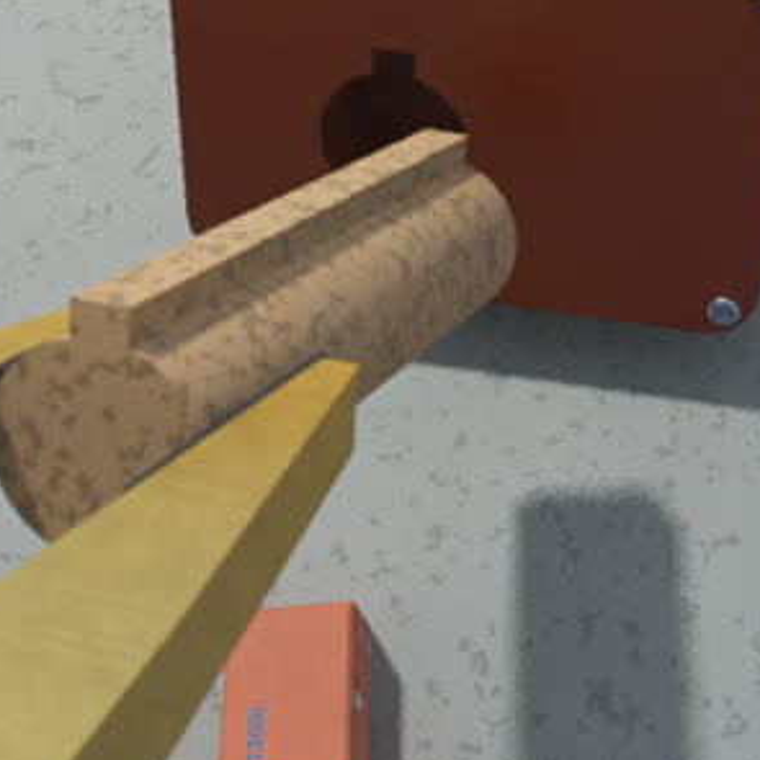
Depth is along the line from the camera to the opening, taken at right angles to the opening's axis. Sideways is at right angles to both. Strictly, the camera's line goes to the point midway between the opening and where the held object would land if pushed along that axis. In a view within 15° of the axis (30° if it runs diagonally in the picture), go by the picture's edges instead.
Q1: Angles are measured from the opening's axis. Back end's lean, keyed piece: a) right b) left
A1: b
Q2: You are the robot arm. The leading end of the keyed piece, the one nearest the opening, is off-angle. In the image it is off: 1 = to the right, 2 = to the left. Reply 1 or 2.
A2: 1
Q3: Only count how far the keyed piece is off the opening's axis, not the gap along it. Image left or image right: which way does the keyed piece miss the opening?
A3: Image right
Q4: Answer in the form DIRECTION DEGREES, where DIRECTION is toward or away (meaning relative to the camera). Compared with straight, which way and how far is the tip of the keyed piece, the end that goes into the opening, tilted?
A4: away 7
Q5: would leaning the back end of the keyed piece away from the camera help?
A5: yes
